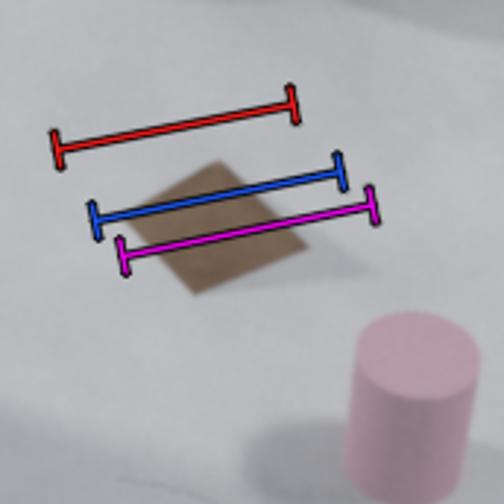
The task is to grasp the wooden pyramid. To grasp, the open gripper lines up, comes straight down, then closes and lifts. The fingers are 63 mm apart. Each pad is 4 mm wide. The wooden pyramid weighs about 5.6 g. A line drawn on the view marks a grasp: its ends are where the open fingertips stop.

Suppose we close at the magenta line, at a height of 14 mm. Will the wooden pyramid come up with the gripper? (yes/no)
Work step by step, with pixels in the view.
Open fingertips: (122, 256) and (372, 205)
Way in: clear.
Between the pads: nothing. They close 6 mm to the side of it.
Answer: no
